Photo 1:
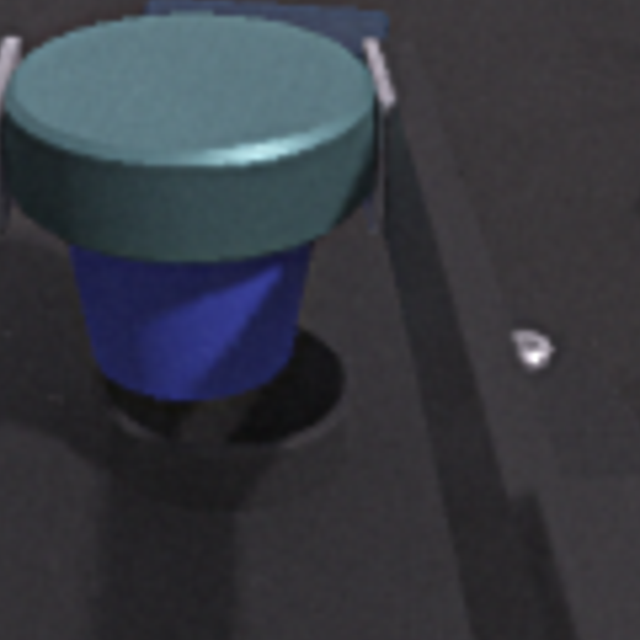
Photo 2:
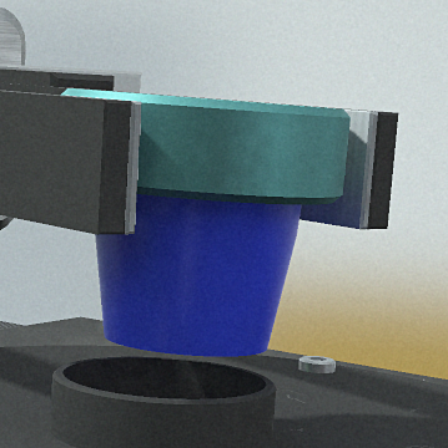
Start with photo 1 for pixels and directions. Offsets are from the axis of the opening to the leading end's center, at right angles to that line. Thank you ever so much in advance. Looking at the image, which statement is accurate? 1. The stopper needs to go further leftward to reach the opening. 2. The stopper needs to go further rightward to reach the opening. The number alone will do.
2
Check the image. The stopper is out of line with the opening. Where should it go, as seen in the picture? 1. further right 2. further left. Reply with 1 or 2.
1
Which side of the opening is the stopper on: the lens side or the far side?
the lens side
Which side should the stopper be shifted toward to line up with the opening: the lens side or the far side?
the far side
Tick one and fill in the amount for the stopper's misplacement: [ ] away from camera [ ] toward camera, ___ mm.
Toward camera, 1 mm
